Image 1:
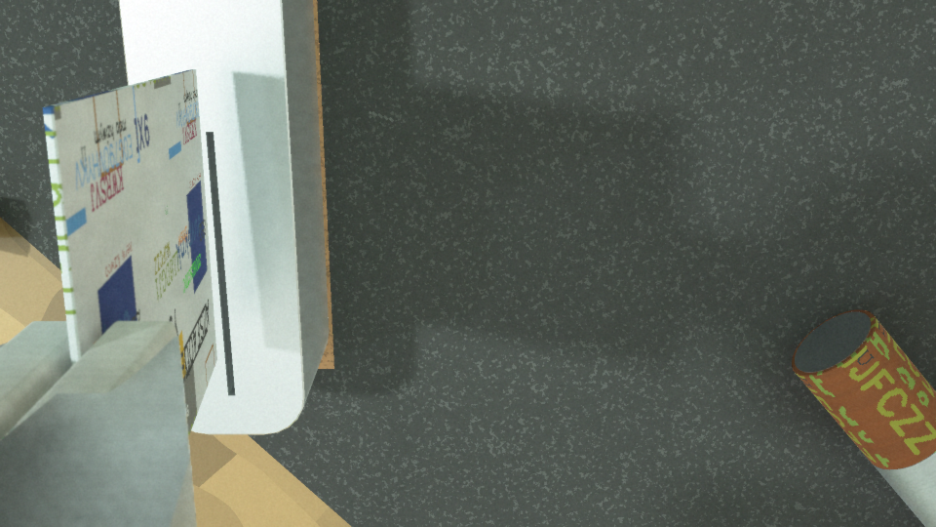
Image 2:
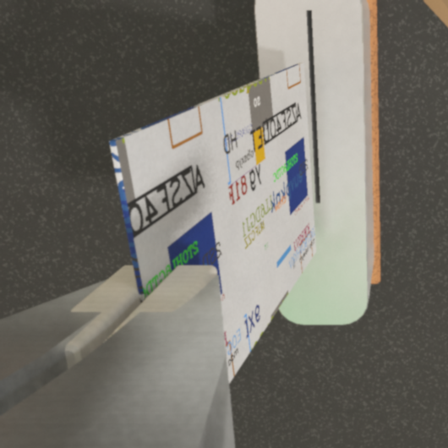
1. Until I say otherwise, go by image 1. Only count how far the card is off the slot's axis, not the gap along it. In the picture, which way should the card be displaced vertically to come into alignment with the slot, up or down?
Down

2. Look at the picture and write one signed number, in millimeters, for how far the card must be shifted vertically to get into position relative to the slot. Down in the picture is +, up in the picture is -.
+13 mm

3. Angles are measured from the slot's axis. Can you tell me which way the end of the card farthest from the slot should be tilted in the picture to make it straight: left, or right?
Left

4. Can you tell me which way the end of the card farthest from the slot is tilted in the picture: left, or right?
Right

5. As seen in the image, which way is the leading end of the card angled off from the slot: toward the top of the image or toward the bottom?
bottom
